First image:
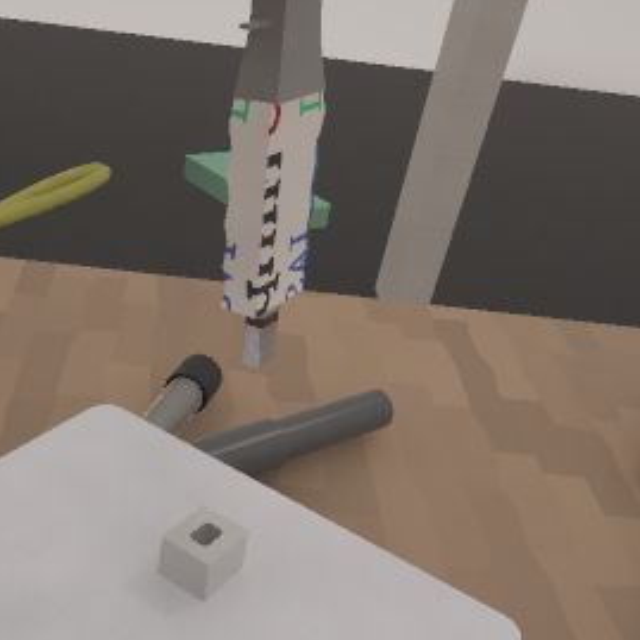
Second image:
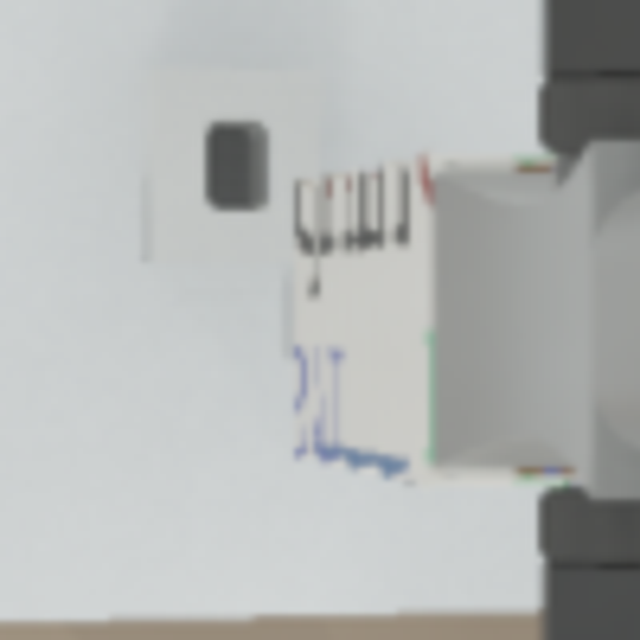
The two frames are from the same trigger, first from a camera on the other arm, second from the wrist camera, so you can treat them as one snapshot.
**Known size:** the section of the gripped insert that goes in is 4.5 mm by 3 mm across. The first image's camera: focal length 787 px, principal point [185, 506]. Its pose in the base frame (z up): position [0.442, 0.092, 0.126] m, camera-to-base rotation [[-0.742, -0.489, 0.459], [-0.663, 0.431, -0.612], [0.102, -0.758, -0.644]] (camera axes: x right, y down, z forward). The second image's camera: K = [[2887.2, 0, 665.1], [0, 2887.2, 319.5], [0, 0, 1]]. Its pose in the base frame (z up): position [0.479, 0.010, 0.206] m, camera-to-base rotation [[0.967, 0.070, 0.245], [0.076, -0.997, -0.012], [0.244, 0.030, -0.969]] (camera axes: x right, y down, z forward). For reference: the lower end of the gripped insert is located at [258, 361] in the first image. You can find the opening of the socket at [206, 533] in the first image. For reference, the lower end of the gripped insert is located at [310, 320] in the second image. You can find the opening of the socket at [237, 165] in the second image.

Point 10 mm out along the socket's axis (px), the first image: [214, 485]
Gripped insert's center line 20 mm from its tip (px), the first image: [269, 220]
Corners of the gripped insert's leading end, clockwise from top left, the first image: [243, 363], [258, 353], [273, 359], [258, 368]
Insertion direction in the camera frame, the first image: [-0.10, 0.76, 0.64]
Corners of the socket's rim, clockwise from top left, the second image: [205, 119], [270, 121], [269, 211], [205, 211]
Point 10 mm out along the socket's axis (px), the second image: [256, 161]
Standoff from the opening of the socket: 0.0280 m
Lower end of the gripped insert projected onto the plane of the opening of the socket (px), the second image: [248, 305]
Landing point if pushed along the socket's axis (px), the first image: [231, 508]
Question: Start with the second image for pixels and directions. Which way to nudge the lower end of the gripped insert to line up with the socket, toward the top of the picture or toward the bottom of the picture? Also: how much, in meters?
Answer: 0.0079 m up
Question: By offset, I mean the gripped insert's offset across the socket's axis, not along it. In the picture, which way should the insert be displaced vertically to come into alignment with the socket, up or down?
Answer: Up
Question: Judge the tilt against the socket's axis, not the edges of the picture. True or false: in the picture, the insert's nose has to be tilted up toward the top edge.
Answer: True
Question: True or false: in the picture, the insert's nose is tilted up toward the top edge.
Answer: False
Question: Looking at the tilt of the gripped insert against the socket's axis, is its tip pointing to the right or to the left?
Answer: Left
